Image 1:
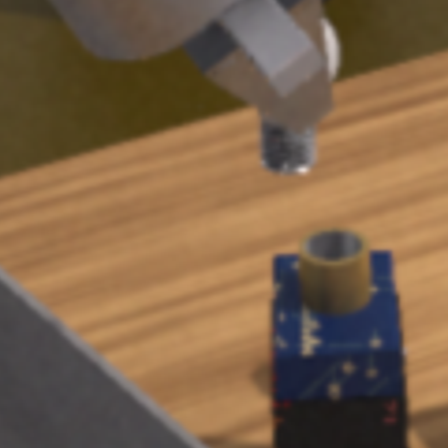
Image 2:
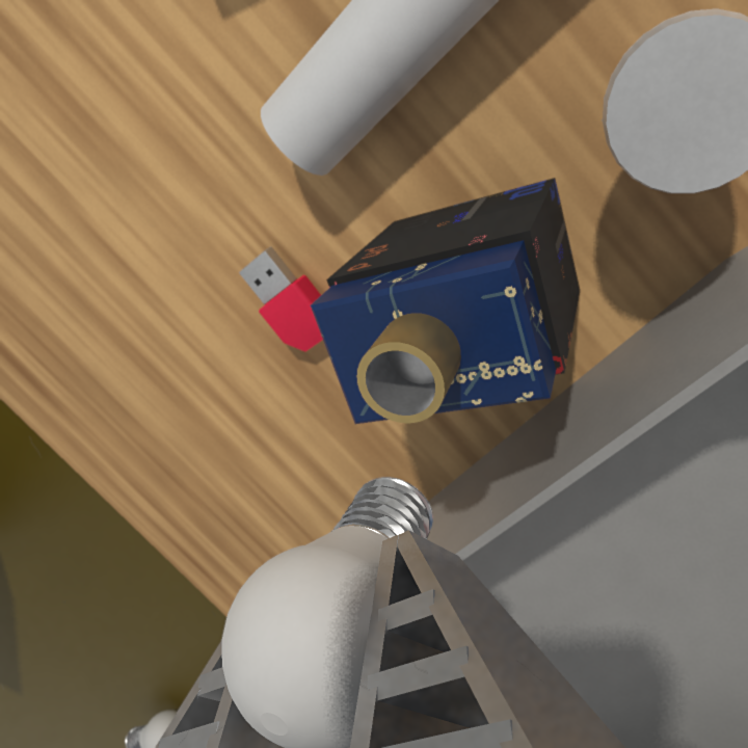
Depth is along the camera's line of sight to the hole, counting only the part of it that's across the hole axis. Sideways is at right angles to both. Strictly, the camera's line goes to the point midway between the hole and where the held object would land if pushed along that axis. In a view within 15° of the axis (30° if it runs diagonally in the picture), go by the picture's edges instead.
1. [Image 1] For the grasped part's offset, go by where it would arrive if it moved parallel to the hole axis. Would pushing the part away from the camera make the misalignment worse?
No
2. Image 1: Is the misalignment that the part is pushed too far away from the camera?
No
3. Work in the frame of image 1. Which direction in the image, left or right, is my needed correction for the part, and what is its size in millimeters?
Right, 9 mm
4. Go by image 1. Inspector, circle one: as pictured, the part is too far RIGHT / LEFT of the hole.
Left
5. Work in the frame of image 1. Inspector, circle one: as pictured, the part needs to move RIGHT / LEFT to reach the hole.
Right
